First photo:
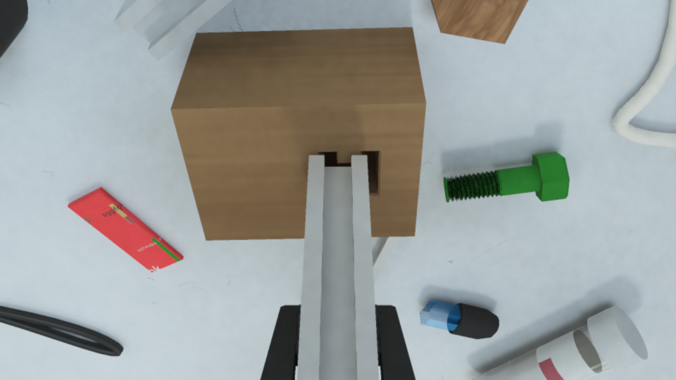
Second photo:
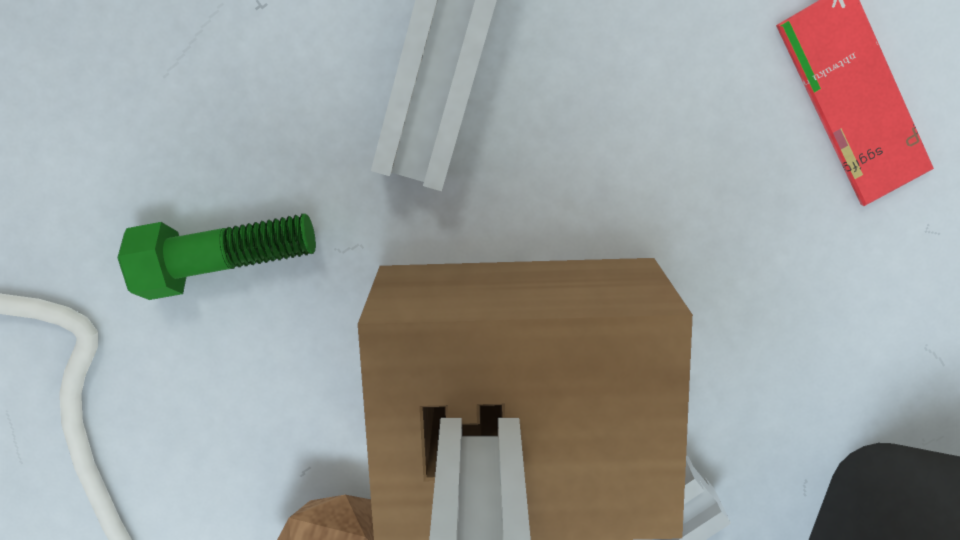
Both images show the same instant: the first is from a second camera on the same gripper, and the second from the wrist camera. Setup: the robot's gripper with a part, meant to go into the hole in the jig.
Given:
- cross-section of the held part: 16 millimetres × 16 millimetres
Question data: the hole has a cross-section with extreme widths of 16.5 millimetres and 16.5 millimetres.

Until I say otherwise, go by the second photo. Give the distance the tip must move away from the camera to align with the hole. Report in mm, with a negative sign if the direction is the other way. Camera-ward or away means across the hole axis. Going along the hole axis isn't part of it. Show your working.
The second photo: tip at (480, 452), hole at (463, 443)
The first photo: tip at (337, 176), hole at (349, 174)
Let g be the gap along the axis, d the offset away from the second photo's camera, and s the offset to the right in the second photo
s ≈ 3.4 mm
In the second photo it looks 1.8 mm out along the axis: 0.48 g + 0.88 d - 0.02 s = 1.8
In the first photo it looks 0.5 mm out along the axis: 0.67 g - 0.74 d - 0.04 s = 0.5
Solving: g = 2.1 mm, d = 1.0 mm
=> -1.0
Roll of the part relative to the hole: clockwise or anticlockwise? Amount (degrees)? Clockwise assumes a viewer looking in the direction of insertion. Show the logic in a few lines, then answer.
Across its tip, its midline runs from (441, 452) to (518, 452)
Matched to the hole, that would run from (441, 453) to (518, 451)
So it's rolled about 2° clockwise
=> 2° clockwise
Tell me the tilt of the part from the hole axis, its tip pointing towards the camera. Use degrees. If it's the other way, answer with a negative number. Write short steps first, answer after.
If it were straight, the part would be seen about 29° from end-on
It's seen about 29° from end-on
Its back end leans 29 - 29 = 0°
=> 0
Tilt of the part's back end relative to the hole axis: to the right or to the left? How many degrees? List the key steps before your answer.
Tip at (480, 452)
20 mm back along its center line: (480, 506)
If it were straight, that would be at (480, 506)
The difference has a component of 0.0 px to the left
At about 5.41 px/mm, that's 0.0 / 5.41 = 0.0 mm
Its back end leans asin(0.0 / 20) = 0° that way
=> 0°
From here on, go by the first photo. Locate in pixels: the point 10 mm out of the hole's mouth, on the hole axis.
(350, 198)
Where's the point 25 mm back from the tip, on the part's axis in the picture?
(337, 242)
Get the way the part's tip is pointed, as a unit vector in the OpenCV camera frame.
[0.00, -0.69, 0.72]
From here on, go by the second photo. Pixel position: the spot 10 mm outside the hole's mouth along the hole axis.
(462, 467)
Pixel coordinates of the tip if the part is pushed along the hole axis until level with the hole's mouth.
(480, 447)
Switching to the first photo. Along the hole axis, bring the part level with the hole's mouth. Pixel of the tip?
(337, 171)
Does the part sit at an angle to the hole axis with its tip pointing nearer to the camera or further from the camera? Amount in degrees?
0°
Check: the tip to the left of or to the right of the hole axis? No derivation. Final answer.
Left
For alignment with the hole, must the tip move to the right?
Yes
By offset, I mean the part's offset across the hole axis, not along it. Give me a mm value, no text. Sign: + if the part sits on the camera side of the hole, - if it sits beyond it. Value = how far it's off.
1.1
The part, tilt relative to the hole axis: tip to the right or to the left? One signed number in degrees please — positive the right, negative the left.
0
